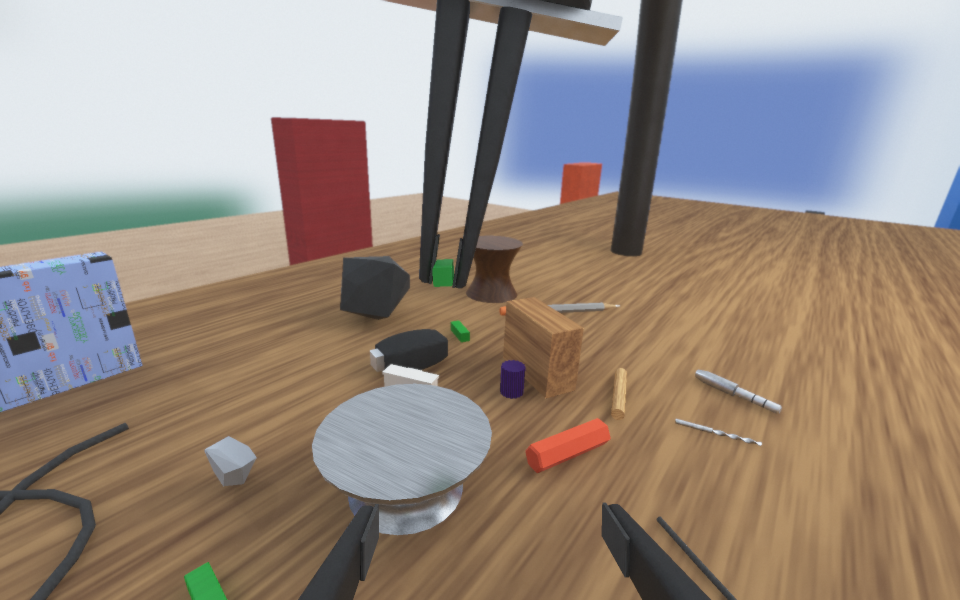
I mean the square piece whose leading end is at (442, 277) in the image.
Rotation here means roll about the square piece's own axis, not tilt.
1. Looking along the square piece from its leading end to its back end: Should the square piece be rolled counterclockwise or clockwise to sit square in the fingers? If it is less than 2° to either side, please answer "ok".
clockwise
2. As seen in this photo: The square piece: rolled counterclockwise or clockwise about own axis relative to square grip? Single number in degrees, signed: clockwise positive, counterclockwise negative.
-12
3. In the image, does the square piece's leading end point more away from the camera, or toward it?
toward
